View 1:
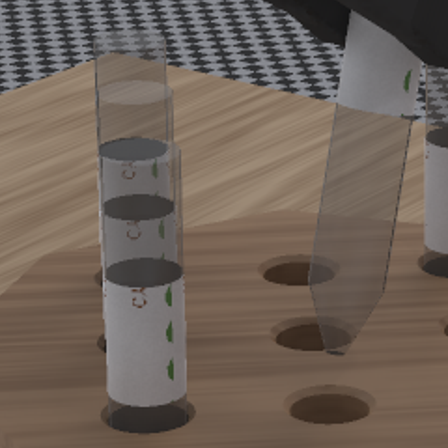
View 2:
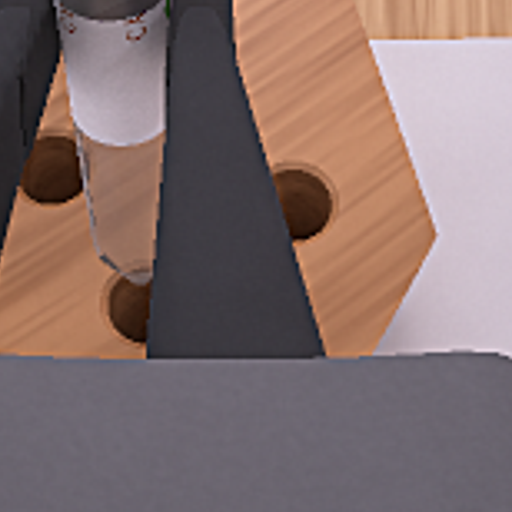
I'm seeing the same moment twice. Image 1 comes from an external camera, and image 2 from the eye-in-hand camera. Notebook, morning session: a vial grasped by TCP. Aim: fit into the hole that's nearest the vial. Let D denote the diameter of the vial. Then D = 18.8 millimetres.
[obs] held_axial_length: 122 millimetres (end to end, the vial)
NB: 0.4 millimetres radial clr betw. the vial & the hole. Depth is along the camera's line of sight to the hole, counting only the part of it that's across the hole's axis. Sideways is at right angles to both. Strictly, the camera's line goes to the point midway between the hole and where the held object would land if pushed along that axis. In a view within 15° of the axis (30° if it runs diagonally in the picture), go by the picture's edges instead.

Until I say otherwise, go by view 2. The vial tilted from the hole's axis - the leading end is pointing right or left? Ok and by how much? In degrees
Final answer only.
8° left
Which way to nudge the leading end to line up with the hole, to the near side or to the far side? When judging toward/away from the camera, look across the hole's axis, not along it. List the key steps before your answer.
View 2: leading end at [140, 276], hole at [146, 303]
View 1: leading end at [335, 353], hole at [329, 404]
Let g be the gap along the axis, d the offset away from view 2's camera, and s the offset to the right in view 2
s ≈ 1.0 mm
In view 2 it looks 6.3 mm out along the axis: 0.27 g + 0.96 d - 0.01 s = 6.3
In view 1 it looks 12.3 mm out along the axis: 0.91 g + 0.41 d - 0.06 s = 12.3
Solving: g = 12.2 mm, d = 3.2 mm
Final answer: Near side
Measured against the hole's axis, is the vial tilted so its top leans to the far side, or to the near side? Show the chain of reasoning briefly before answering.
Leading end at [140, 276]
50 mm back along its center line: [126, 141]
If it were straight, that would be at [111, 199]
The difference has a component of 52.3 px to the far side
At about 4.93 px/mm, that's 52.3 / 4.93 = 10.6 mm
Its top leans asin(10.6 / 50) = 12° that way, so its leading end points to the near side
Final answer: Far side
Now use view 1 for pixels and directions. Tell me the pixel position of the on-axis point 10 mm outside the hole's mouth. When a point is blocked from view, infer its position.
[329, 366]
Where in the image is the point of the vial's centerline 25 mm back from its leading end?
[351, 252]
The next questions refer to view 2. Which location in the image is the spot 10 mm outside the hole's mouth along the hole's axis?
[142, 292]
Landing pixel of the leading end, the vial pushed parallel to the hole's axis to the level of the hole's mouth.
[146, 290]
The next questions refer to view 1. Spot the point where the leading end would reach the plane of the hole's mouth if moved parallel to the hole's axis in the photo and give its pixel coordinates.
[335, 399]
